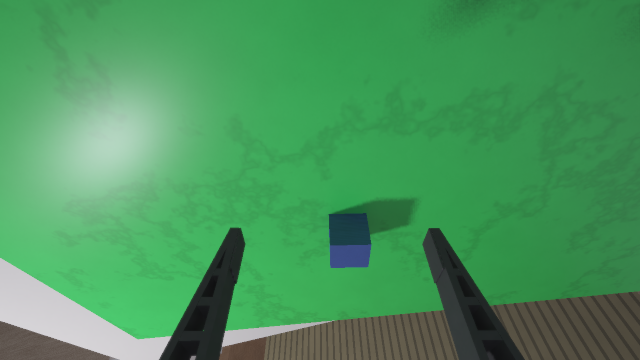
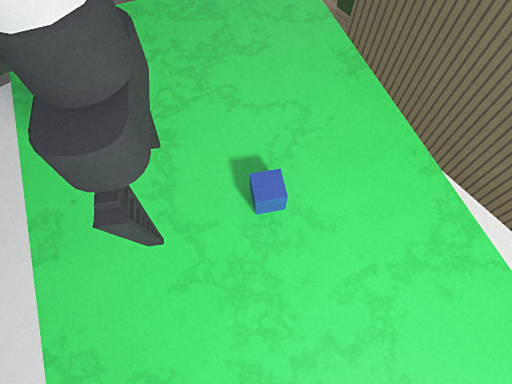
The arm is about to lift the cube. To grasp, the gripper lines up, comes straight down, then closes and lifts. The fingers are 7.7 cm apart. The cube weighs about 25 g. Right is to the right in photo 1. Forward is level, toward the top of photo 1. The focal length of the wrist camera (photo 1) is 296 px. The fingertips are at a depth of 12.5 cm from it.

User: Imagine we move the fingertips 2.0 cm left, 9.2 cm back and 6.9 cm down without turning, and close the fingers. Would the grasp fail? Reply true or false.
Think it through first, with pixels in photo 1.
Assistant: Open fingertips: (255, 237) and (350, 237)
Their height above the table: 1.2 cm
Way in: a finger hits the cube at (354, 252).
Answer: true
